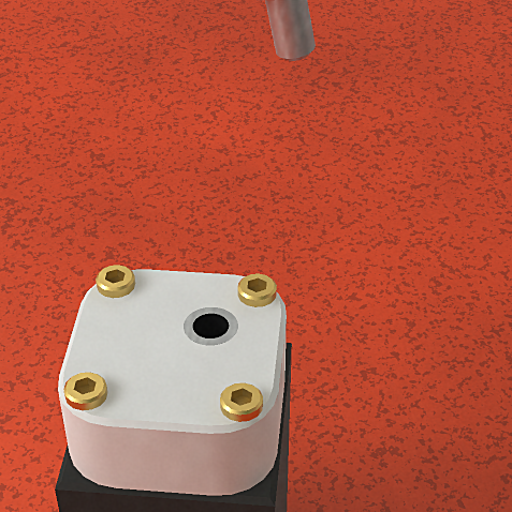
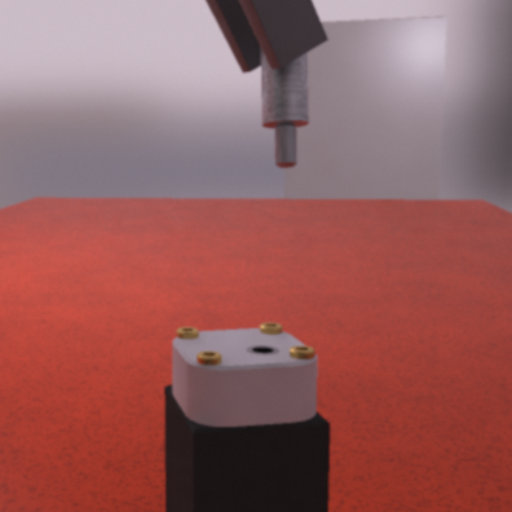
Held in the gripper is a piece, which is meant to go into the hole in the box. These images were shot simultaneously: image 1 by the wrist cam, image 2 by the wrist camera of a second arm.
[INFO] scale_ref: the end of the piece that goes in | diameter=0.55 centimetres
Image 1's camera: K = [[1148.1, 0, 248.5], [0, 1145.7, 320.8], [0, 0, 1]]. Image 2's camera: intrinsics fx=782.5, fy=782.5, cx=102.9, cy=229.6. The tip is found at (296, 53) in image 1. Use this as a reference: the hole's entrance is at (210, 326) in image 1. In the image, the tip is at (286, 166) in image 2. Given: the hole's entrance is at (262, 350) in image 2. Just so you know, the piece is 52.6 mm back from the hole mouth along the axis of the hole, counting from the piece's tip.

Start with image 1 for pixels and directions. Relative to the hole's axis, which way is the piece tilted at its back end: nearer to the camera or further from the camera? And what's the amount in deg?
3° further
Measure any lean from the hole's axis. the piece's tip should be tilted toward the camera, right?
no
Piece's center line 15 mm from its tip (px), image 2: (284, 109)
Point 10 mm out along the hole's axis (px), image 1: (209, 282)
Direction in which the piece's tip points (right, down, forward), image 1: [0.20, 0.74, 0.64]
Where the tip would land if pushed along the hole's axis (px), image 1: (289, 326)
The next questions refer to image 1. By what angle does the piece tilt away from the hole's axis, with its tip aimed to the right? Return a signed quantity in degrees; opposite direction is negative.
11
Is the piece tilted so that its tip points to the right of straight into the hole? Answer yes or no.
yes
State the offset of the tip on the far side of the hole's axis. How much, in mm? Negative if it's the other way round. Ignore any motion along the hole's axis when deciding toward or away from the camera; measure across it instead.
-0.2
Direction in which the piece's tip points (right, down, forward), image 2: [0.01, 1.00, -0.06]
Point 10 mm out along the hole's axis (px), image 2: (263, 315)
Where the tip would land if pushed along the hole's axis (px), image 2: (283, 364)
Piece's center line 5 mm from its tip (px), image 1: (290, 20)
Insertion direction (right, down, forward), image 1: [0.01, 0.72, 0.70]
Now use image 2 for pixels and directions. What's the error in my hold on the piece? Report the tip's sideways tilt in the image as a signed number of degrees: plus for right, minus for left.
2°
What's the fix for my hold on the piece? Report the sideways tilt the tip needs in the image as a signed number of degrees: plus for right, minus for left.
-2°
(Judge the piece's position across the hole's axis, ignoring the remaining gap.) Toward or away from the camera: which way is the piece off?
Toward the camera
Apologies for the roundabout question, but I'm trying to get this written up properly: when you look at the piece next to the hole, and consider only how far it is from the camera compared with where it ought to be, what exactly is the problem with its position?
It's too close to the camera
